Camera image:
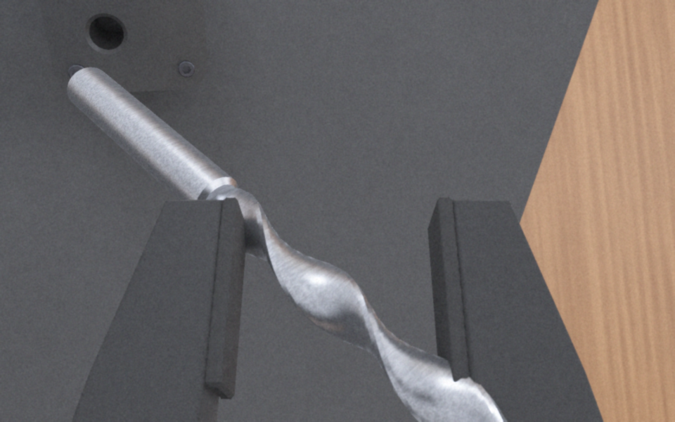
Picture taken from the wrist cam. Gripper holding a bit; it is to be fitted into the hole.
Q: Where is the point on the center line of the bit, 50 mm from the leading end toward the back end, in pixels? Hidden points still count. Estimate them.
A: (266, 243)
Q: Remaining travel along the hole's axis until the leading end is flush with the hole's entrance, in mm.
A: Unclear when looking along the axis: about 33 to 50 mm. A look from the side would help.
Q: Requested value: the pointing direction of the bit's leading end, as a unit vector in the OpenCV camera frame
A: [-0.70, -0.53, 0.47]
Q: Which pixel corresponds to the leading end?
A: (86, 85)
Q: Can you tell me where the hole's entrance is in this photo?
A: (106, 34)
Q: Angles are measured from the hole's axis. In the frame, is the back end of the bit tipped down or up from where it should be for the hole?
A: down
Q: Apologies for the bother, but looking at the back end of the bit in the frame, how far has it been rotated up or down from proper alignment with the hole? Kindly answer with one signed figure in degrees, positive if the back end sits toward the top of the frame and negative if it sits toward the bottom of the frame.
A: -14°
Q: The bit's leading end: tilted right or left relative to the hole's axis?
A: left
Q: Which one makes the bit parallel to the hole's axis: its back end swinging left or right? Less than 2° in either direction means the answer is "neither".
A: left
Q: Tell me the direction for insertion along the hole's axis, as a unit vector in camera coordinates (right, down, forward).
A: [-0.26, -0.47, 0.85]
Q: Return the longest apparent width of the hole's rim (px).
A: 37 px
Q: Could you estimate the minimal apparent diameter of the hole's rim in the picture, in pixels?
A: 32 px
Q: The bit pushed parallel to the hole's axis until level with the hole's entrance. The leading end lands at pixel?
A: (106, 33)
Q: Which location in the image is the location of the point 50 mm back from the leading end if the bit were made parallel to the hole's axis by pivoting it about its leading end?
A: (34, 220)
